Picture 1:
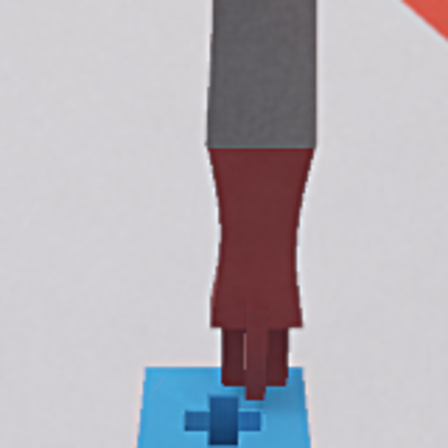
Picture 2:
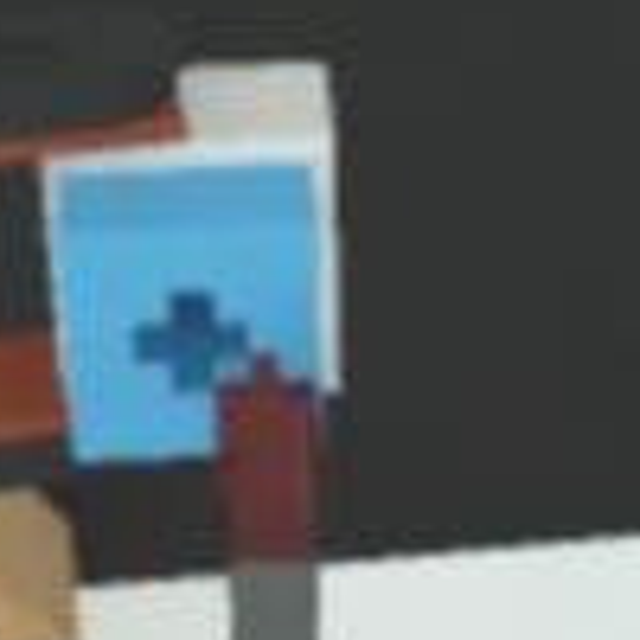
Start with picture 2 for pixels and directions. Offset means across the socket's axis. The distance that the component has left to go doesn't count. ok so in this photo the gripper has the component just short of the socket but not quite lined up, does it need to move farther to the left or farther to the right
farther to the left
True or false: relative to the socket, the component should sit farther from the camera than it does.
False
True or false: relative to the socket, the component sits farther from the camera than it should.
True
